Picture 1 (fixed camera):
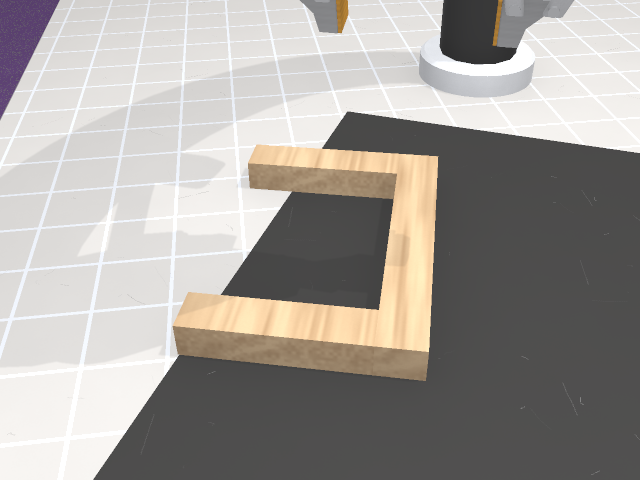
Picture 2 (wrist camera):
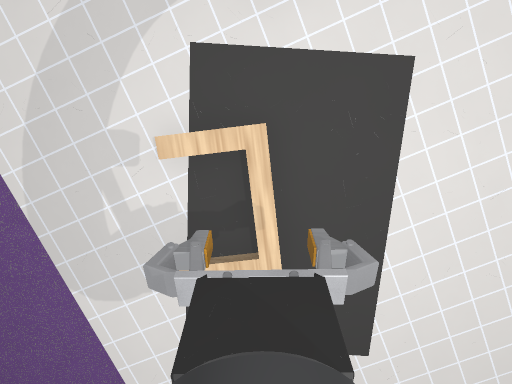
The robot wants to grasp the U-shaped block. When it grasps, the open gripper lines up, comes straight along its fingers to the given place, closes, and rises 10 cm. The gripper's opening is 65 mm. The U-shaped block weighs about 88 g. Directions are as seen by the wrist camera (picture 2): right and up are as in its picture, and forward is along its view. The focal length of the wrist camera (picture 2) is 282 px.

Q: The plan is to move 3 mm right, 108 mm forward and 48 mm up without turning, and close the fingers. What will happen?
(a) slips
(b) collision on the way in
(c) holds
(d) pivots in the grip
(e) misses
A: c

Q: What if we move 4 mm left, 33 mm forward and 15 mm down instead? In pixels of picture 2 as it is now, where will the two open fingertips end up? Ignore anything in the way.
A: [213, 250] and [295, 249]

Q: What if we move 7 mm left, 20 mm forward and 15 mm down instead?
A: [206, 254] and [293, 252]

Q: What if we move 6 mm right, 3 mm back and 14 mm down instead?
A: [221, 259] and [318, 258]

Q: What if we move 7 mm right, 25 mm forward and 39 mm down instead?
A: [226, 284] and [311, 283]

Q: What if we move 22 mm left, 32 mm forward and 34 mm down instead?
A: [190, 274] and [272, 273]

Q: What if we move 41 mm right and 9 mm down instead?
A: [271, 252] and [367, 251]

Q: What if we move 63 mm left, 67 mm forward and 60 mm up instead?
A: [155, 161] and [225, 160]
